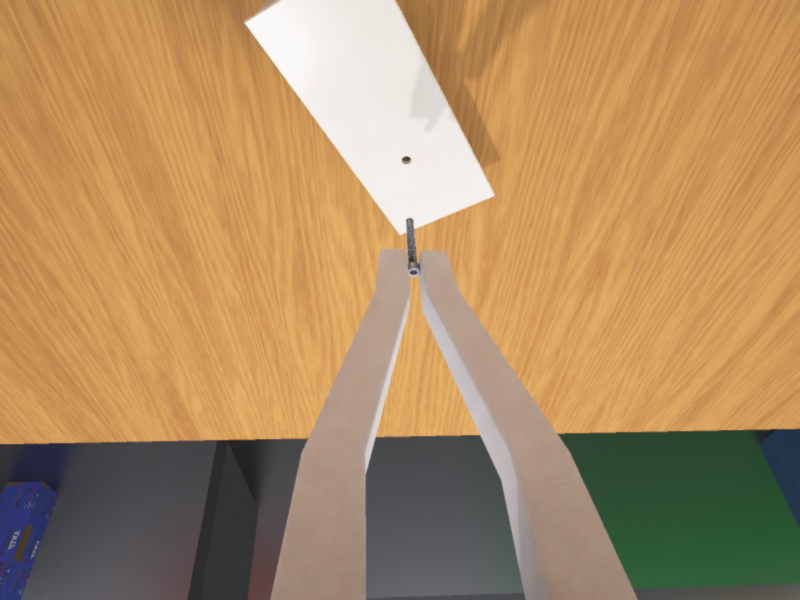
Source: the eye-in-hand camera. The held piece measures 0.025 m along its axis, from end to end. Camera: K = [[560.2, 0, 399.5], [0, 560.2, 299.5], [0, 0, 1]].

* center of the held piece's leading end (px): (409, 220)
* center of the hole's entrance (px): (406, 160)
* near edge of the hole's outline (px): (406, 156)
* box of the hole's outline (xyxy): [401, 156, 411, 164]
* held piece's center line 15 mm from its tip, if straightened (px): (411, 250)
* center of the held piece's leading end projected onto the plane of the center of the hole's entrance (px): (405, 164)
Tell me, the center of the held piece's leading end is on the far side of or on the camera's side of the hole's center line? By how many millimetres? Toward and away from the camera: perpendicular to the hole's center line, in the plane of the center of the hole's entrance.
2 mm to the far side
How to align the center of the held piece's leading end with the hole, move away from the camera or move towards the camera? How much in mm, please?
2 mm towards
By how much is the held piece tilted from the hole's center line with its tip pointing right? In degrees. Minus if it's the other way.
0
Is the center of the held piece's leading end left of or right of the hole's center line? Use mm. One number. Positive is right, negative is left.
0
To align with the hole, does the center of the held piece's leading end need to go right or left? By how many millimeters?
0 mm
